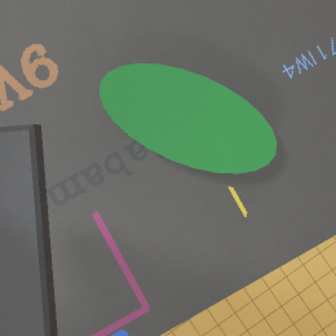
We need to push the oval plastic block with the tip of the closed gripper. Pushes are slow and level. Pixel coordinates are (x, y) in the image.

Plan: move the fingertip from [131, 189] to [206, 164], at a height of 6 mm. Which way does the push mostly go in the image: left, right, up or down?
right

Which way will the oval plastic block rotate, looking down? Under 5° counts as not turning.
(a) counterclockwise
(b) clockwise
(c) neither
a
